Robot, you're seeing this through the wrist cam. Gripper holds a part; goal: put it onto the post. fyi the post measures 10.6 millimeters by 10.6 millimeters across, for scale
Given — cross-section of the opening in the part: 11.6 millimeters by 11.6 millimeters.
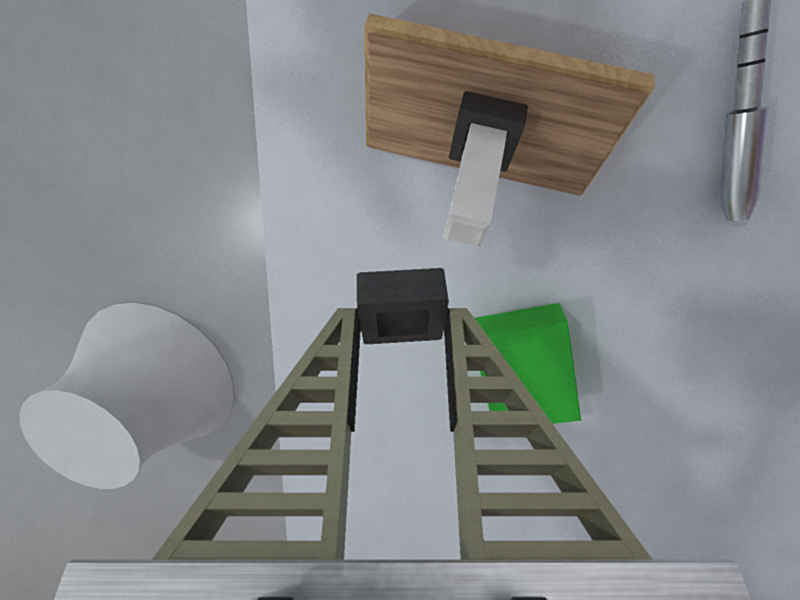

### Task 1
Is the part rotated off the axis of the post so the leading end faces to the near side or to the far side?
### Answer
Far side

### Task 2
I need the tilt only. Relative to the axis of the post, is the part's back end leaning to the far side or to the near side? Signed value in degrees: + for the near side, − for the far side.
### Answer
6

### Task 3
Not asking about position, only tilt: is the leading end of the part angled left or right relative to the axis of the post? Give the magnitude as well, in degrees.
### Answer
Left, 17°

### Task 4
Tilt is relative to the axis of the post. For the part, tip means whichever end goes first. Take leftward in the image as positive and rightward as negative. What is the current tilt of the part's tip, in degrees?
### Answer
17°

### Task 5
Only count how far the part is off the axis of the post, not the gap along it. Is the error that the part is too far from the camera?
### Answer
No

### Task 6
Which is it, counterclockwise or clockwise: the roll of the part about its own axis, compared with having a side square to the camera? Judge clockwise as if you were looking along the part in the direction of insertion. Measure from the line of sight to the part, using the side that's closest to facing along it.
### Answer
Clockwise

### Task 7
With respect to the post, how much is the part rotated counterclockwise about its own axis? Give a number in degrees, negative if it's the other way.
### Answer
4

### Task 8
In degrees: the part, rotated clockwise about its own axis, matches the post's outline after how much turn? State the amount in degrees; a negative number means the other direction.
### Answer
4
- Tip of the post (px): (465, 234)
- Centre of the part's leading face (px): (400, 292)
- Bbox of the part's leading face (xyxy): [355, 266, 444, 315]
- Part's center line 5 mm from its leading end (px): (402, 311)
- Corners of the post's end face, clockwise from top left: (452, 221), (484, 228), (476, 246), (447, 239)
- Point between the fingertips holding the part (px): (402, 315)
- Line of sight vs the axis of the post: 54°
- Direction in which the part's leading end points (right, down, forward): [-0.07, -0.85, 0.51]
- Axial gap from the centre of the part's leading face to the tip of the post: 23.3 mm
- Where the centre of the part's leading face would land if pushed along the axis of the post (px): (421, 214)
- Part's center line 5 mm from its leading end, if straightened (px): (395, 311)
